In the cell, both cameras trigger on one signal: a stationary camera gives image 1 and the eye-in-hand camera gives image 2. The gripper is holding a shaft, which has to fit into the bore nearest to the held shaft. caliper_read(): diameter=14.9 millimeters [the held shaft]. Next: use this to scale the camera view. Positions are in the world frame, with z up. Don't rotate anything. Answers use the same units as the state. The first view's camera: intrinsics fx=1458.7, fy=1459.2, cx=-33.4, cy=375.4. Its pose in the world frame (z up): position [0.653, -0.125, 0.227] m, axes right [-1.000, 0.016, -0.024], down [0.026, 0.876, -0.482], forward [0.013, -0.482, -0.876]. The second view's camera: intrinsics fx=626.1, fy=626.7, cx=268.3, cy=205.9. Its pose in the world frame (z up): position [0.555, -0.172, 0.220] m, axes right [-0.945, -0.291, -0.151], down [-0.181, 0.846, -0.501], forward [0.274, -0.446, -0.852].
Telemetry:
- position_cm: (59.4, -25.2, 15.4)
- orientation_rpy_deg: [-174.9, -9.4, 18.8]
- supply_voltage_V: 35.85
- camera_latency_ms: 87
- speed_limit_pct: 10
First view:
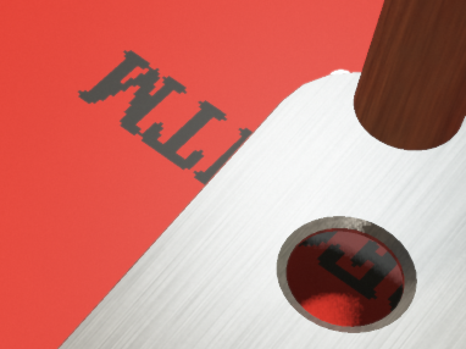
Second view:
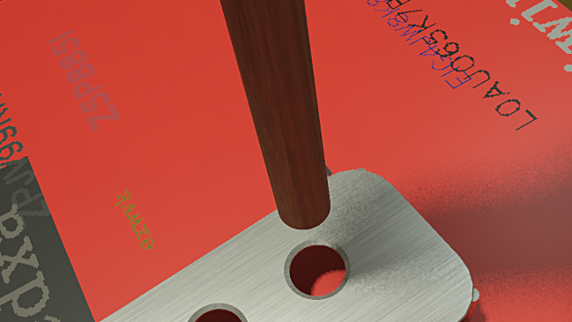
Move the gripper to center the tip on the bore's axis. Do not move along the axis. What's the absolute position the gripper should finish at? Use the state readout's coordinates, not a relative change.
(59.4, -25.2, 15.4)

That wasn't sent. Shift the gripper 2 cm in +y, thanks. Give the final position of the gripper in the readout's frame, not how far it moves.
(59.4, -23.2, 15.4)
